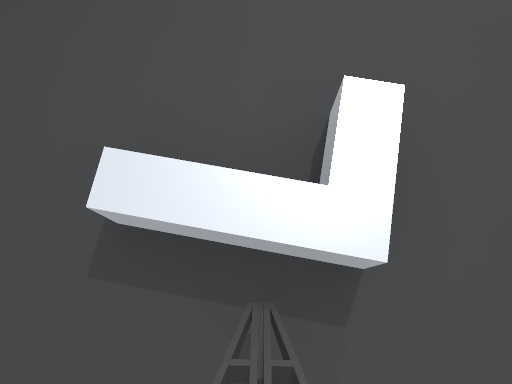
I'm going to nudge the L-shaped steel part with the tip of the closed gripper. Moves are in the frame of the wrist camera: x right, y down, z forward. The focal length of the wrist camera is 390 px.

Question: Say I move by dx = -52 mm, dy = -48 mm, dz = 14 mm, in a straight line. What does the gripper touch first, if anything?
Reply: The L-shaped steel part

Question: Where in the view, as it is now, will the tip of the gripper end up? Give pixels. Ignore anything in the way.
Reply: (124, 170)

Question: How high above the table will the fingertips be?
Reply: 14 mm

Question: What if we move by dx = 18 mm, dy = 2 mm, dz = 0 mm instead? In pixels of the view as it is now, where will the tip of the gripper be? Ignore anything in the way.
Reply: (312, 314)
